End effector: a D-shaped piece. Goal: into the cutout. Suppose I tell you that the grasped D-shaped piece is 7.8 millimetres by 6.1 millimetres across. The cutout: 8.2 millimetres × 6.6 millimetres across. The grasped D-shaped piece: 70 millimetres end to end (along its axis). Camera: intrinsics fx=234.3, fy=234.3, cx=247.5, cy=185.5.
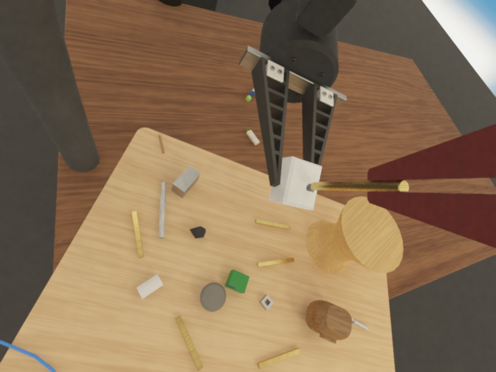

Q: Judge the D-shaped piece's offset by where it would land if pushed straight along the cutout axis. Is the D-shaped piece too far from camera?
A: No
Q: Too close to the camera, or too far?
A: Too close.
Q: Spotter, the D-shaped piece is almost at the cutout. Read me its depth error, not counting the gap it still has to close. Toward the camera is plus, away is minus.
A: +2 mm
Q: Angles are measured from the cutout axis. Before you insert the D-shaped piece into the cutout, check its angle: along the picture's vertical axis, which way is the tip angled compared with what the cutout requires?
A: Down
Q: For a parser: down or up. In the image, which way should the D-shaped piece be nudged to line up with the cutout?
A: down
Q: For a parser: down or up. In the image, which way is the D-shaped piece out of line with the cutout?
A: up
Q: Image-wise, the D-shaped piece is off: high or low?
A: High
